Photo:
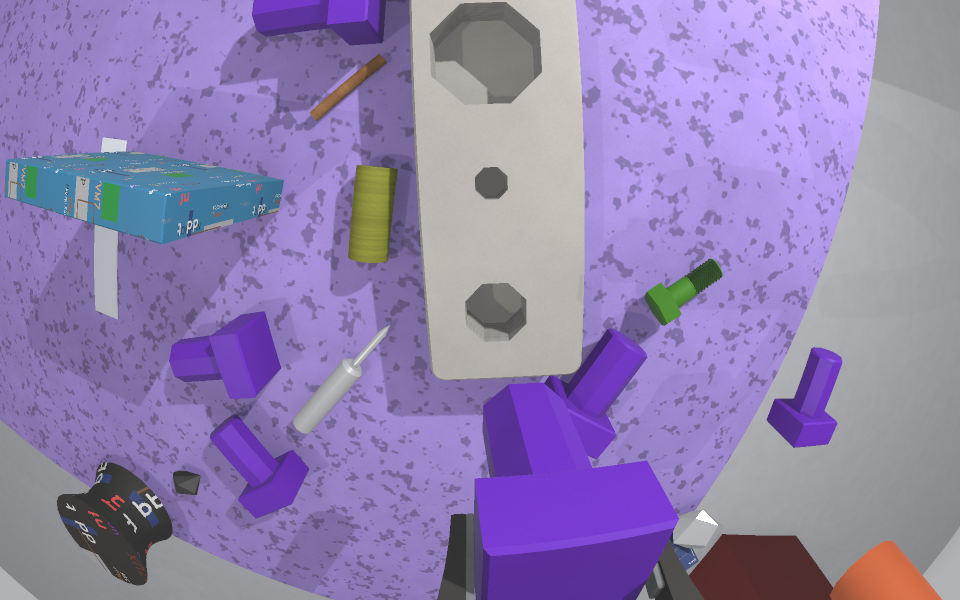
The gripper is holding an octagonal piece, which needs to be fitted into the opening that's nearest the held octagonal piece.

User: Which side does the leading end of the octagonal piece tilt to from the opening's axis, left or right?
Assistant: left
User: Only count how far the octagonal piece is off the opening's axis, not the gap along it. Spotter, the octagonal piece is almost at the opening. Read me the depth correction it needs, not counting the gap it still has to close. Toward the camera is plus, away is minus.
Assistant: +7.1 mm
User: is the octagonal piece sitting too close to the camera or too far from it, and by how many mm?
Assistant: too far from the camera, 7.1 mm
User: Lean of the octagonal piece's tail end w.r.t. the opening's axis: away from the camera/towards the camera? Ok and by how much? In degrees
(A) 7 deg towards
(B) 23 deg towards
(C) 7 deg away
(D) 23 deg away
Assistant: C
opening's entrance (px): (496, 313)
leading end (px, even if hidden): (522, 413)
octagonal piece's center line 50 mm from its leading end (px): (565, 565)
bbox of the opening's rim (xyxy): [464, 283, 526, 341]
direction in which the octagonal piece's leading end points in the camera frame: [-0.10, -0.39, 0.91]
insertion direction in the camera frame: [-0.01, -0.29, 0.96]
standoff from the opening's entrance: 69.6 mm
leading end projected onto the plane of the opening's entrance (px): (506, 327)
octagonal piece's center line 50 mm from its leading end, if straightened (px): (545, 550)
